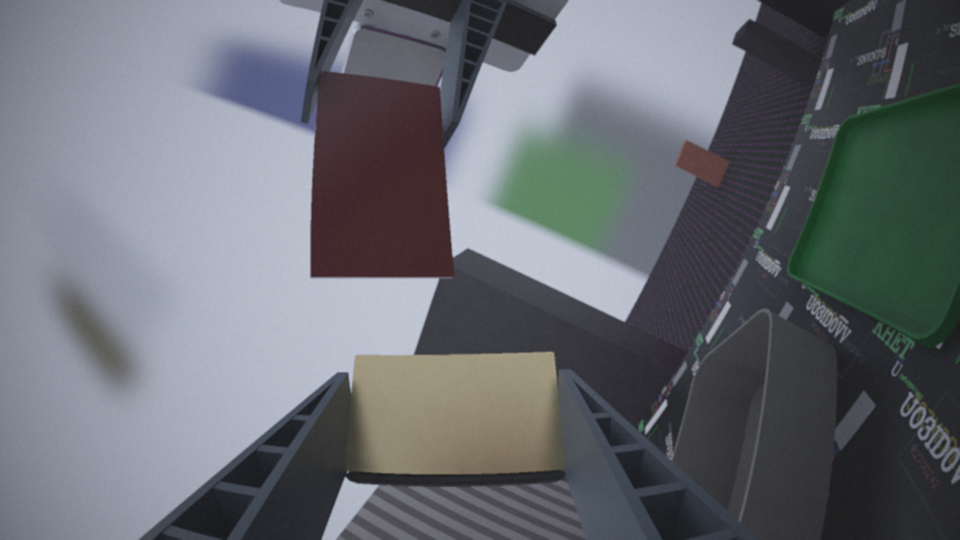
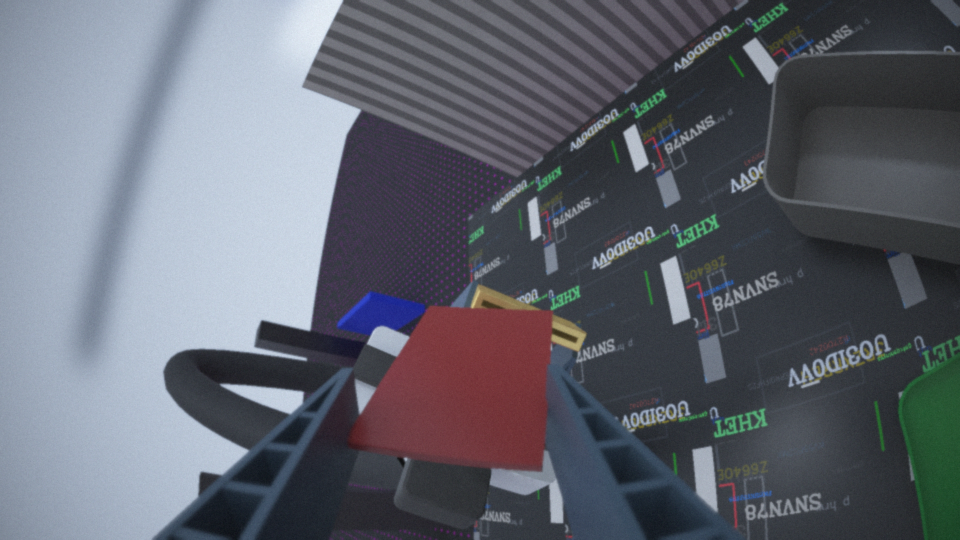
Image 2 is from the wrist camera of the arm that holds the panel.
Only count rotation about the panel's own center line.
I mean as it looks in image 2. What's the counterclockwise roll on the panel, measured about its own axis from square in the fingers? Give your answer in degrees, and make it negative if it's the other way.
2

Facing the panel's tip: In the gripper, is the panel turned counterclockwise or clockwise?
Clockwise
